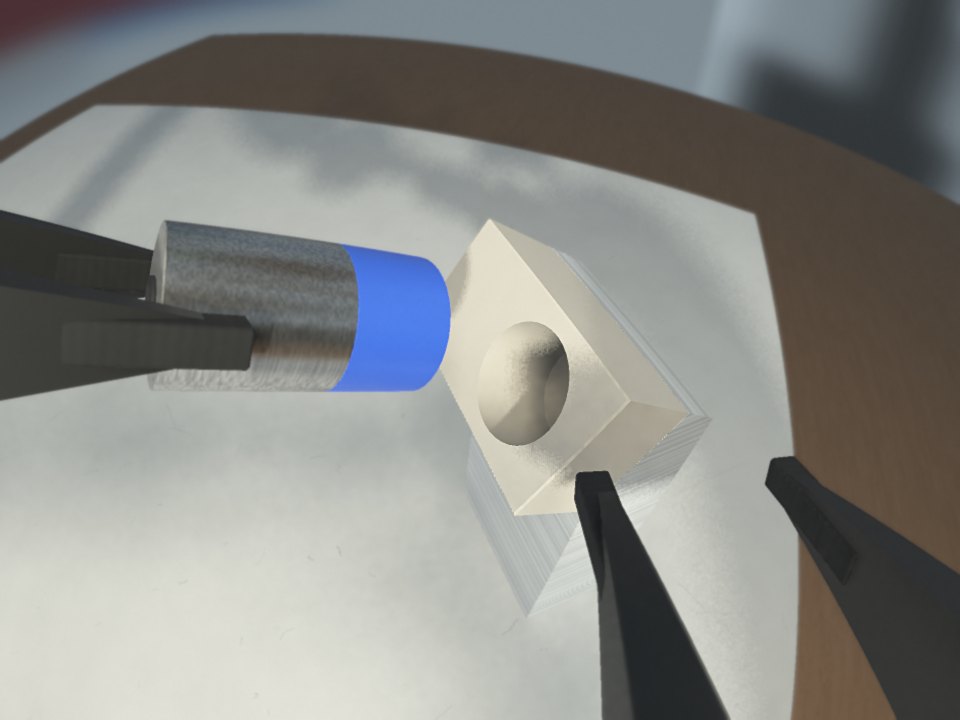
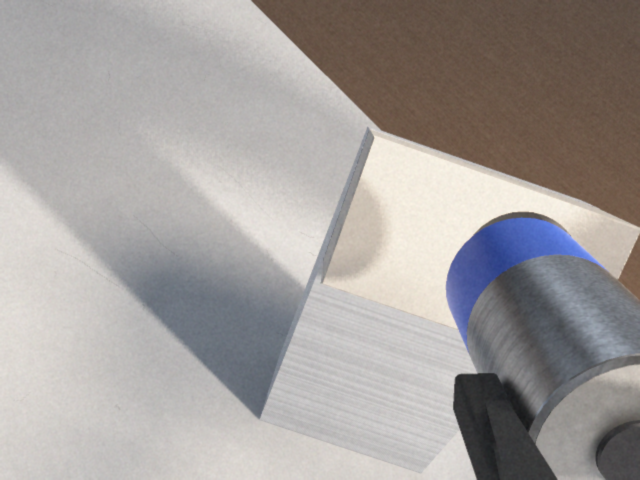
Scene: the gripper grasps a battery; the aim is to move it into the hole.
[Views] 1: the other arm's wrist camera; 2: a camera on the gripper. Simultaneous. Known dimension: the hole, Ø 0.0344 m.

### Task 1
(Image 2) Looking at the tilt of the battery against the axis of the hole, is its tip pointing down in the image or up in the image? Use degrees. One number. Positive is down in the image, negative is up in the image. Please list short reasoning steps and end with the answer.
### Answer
Tip at [515, 283]
50 mm back along its center line: [602, 407]
If it were straight, that would be at [593, 371]
The difference has a component of 37.4 px down in the image
At about 5.72 px/mm, that's 37.4 / 5.72 = 6.5 mm
Its rear end leans asin(6.5 / 50) = 7° that way, so its tip points up in the image
Final answer: -7

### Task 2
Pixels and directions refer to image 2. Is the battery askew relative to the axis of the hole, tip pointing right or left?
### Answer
Left

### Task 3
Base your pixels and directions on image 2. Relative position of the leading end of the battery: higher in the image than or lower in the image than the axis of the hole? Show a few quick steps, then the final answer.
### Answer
Tip at [515, 283], hole at [519, 270]
Gap along the axis ≈ 33.6 mm
Pushed straight in, it lands at [485, 250]
Its miss has a component of 19.7 px up in the image
Scale that way ≈ 3.38 px/mm
Offset = 19.7 / 3.38 = 5.8 mm
Final answer: Higher

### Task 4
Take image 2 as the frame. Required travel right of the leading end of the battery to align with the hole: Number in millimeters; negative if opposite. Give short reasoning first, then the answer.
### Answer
Tip at [515, 283], hole at [519, 270]
Gap along the axis ≈ 33.6 mm
Pushed straight in, it lands at [485, 250]
Its miss has a component of 35.0 px left
Scale that way ≈ 3.52 px/mm
Offset = 35.0 / 3.52 = 9.9 mm
Final answer: 9.9

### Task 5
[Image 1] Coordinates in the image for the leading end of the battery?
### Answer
[410, 323]

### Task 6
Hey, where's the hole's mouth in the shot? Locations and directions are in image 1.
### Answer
[519, 382]

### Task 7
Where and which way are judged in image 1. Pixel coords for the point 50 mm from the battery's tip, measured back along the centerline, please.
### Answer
[205, 308]

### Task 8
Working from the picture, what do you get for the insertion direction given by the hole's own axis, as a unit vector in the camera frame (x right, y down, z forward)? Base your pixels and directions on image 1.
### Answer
[0.73, 0.16, 0.66]

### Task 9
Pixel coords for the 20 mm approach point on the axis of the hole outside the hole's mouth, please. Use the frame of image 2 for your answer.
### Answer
[539, 290]

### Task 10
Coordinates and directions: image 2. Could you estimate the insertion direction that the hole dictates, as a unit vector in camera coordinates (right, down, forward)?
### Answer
[0.04, -0.22, 0.97]

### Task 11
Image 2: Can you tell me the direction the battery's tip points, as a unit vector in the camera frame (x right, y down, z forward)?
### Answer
[-0.01, -0.34, 0.94]

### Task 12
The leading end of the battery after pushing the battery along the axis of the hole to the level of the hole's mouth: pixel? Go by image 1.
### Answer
[507, 349]

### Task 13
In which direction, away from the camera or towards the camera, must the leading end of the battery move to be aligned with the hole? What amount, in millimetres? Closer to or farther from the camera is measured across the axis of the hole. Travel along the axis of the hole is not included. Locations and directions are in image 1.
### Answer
Towards, 7.9 mm
